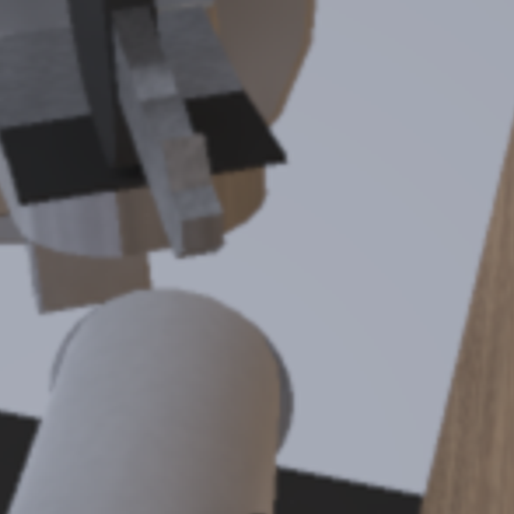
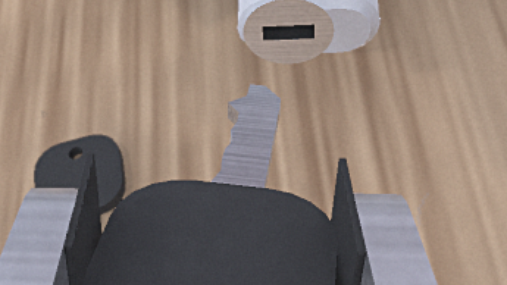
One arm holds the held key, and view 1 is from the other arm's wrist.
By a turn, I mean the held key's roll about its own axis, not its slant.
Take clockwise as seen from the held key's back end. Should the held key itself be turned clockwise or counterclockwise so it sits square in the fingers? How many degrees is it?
0°
